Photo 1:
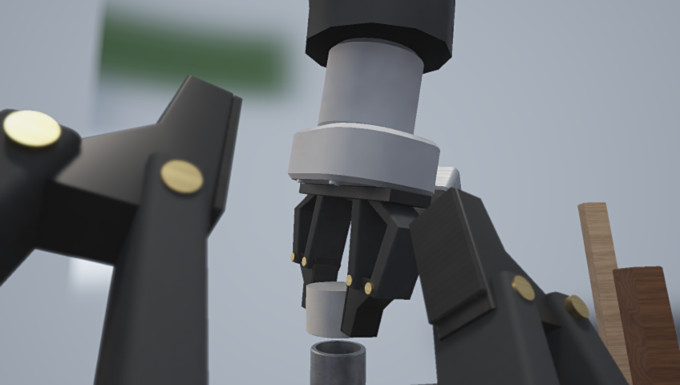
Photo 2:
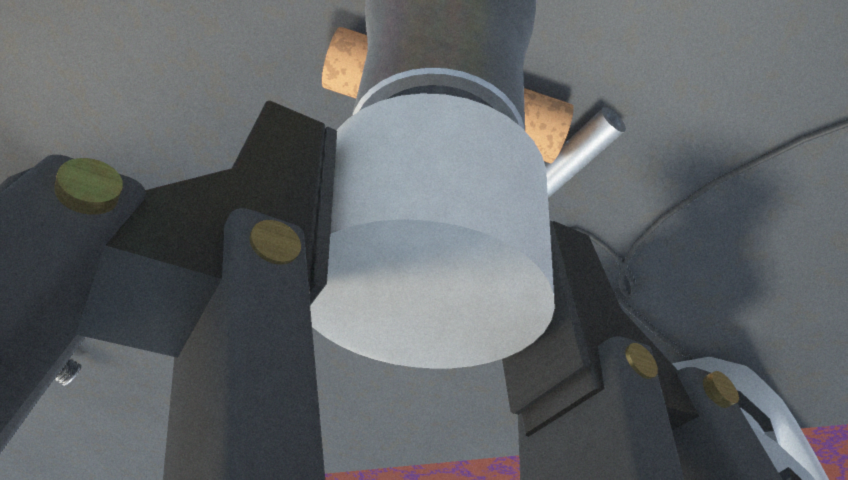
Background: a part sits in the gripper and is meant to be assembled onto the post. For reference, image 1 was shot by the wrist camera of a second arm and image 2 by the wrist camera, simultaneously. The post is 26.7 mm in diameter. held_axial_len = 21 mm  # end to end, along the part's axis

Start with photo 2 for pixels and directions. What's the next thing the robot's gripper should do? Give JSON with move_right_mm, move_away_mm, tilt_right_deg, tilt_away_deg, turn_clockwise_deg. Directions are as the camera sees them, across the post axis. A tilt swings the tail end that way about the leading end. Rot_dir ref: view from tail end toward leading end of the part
{"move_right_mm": -0.1, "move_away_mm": 0.0, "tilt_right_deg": 0, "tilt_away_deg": 0, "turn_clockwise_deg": 0}
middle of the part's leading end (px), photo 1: [338, 330]
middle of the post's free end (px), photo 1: [338, 347]
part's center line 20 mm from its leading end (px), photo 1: [339, 287]
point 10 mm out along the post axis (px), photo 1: [338, 326]
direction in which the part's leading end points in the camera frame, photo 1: [-0.01, 1.00, -0.07]
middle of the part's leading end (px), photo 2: [433, 183]
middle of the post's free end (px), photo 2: [436, 145]
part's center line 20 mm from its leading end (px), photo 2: [421, 299]
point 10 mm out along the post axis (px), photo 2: [431, 192]
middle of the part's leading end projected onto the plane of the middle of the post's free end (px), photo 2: [437, 145]
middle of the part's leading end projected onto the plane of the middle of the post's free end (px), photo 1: [338, 347]
